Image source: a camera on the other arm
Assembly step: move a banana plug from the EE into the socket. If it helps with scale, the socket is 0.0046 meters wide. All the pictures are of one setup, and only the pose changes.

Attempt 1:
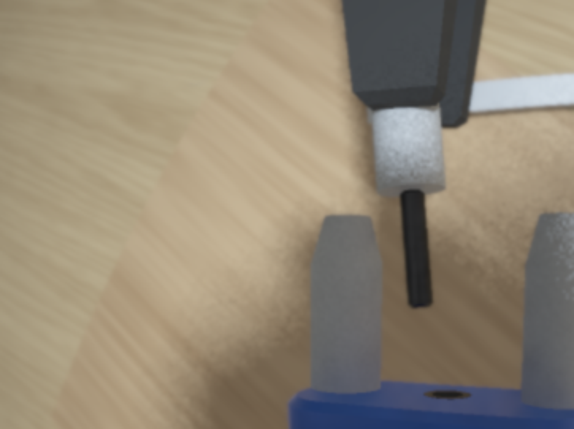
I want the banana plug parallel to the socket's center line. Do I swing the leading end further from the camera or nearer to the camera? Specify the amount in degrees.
1.7 degrees further

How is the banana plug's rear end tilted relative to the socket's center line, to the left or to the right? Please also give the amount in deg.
5.5 degrees left

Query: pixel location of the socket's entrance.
[447, 394]

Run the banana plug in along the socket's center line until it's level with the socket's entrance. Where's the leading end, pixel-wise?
[419, 386]

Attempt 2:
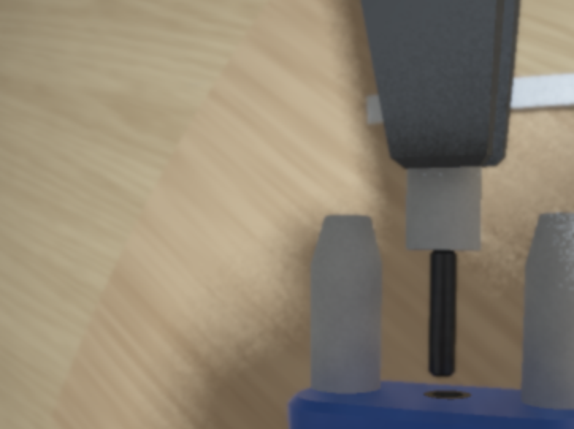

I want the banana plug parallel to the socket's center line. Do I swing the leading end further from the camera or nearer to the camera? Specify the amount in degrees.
1.7 degrees nearer

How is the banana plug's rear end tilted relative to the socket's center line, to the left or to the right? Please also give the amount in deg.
0.5 degrees left

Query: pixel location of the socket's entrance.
[447, 394]

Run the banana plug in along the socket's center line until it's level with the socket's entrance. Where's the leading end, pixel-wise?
[441, 393]

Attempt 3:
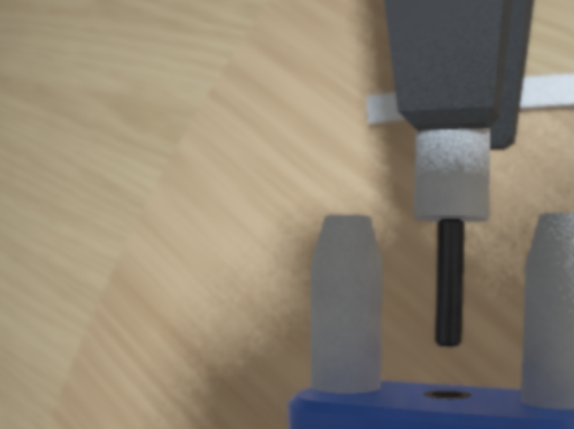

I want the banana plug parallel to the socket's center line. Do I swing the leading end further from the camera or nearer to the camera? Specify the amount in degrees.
0.0 degrees

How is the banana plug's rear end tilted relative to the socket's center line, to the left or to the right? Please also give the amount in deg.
0.2 degrees right

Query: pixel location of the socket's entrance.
[447, 394]

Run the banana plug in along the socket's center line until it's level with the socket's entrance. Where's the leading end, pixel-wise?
[447, 394]

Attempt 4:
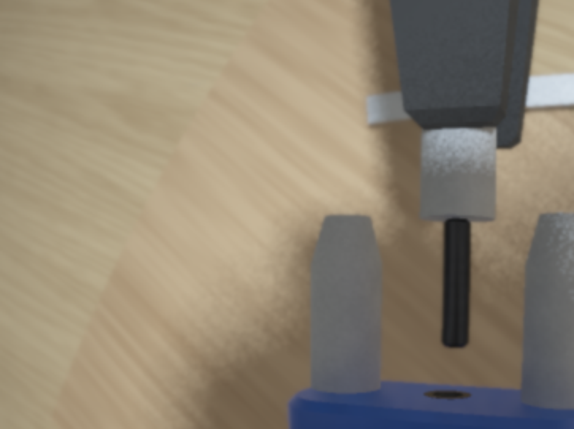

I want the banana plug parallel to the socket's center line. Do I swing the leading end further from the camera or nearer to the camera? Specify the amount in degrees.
0.0 degrees

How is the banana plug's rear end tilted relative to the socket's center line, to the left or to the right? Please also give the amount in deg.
0.0 degrees

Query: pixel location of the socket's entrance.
[447, 394]

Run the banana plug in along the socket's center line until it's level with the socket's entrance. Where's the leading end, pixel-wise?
[453, 395]

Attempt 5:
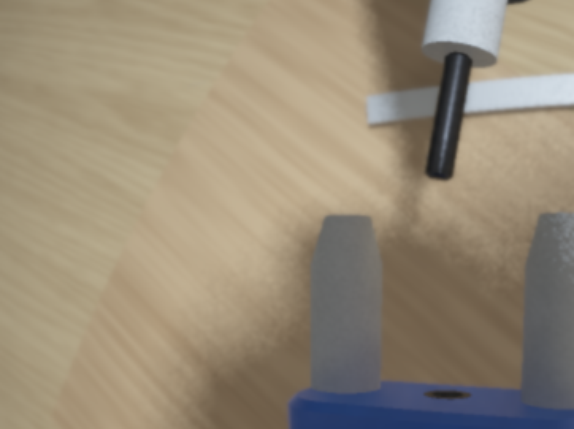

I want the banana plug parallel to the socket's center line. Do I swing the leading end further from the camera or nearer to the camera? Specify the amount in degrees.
2.2 degrees nearer

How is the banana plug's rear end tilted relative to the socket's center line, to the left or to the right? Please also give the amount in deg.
8.6 degrees right

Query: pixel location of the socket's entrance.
[447, 394]

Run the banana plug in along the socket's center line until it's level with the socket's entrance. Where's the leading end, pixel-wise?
[433, 399]

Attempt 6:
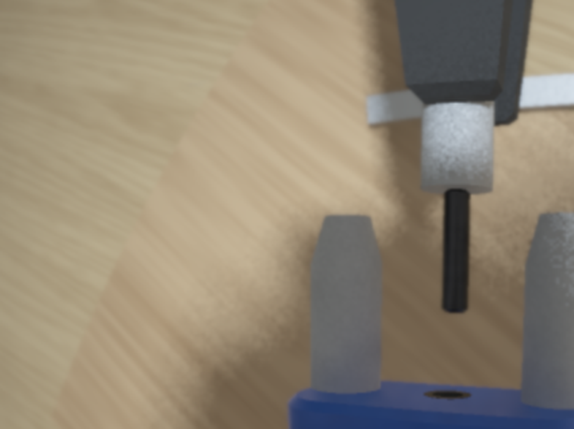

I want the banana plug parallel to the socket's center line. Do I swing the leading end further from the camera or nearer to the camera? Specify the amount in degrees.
0.0 degrees

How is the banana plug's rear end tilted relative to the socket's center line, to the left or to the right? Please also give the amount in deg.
0.0 degrees

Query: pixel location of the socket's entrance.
[447, 394]

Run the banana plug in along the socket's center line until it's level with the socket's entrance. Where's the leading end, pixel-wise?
[452, 391]

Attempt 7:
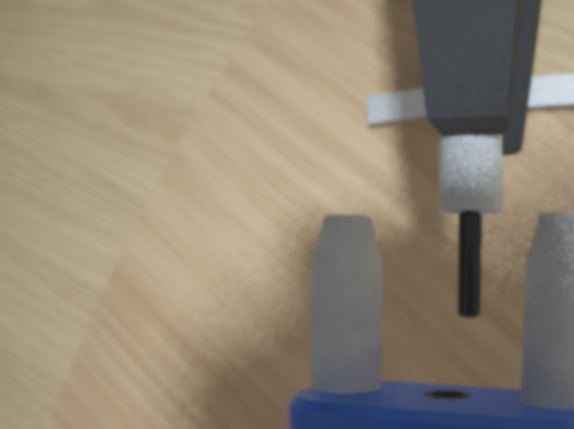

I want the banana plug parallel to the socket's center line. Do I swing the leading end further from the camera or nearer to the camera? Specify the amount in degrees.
1.6 degrees nearer

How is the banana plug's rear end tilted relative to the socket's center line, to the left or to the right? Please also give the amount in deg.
0.3 degrees left

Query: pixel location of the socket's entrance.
[447, 394]

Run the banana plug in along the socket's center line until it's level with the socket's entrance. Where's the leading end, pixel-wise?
[467, 375]

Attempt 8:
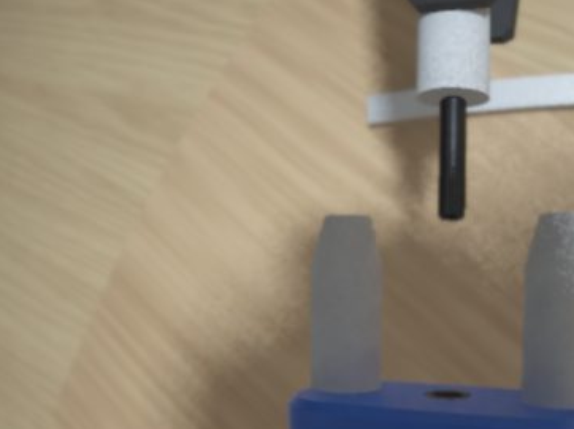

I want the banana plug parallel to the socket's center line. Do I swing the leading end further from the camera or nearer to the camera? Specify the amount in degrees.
0.0 degrees

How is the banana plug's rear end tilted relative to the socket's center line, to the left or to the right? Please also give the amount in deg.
0.0 degrees

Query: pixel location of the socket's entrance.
[447, 394]

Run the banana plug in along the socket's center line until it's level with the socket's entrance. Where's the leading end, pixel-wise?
[447, 394]
